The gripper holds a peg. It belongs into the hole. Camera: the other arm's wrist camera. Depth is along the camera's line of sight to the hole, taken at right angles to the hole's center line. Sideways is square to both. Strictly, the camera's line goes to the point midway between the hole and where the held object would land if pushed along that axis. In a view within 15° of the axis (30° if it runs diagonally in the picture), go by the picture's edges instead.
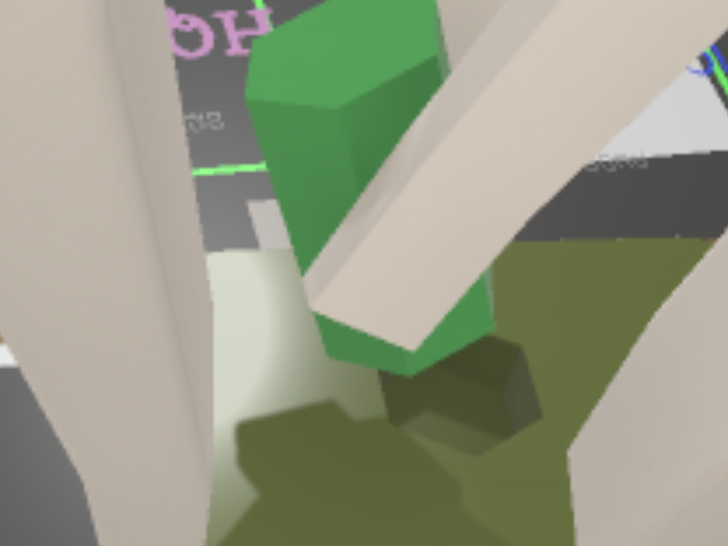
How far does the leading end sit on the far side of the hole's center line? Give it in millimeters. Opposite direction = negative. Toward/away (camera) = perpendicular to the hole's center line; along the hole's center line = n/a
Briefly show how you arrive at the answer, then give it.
Leading end at [409, 312], hole at [457, 384]
Gap along the axis ≈ 23.8 mm
Pushed straight in, it lands at [382, 400]
Its miss has a component of 38.3 px to the near side
Scale that way ≈ 4.27 px/mm
Offset = 38.3 / 4.27 = 9.0 mm
So: -9.0
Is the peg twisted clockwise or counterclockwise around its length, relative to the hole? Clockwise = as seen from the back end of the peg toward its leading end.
clockwise
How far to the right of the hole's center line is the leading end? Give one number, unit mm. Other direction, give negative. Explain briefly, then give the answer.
Leading end at [409, 312], hole at [457, 384]
Gap along the axis ≈ 23.8 mm
Pushed straight in, it lands at [382, 400]
Its miss has a component of 65.7 px left
Scale that way ≈ 5.59 px/mm
Offset = 65.7 / 5.59 = 11.8 mm
So: -11.8
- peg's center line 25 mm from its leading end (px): [377, 190]
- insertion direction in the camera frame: [-0.06, 0.55, 0.84]
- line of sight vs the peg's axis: 51°
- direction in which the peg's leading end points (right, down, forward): [0.32, 0.66, 0.68]
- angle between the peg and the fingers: 46°
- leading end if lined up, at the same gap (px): [490, 296]
